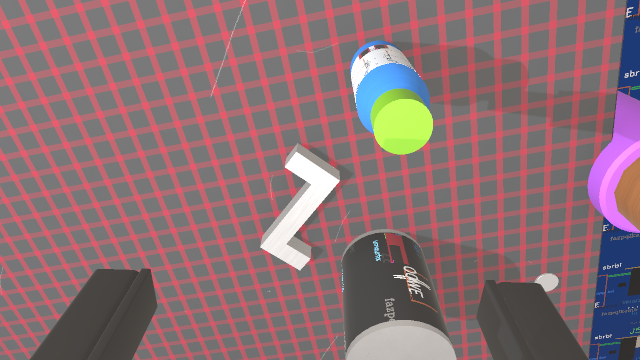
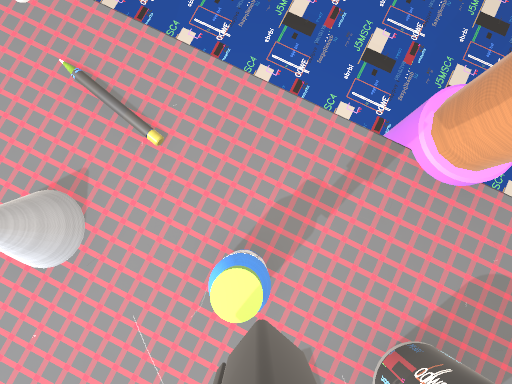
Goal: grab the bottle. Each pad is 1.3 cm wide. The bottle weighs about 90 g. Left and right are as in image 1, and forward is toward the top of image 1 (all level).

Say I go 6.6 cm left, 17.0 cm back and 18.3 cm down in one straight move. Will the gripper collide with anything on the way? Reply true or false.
false
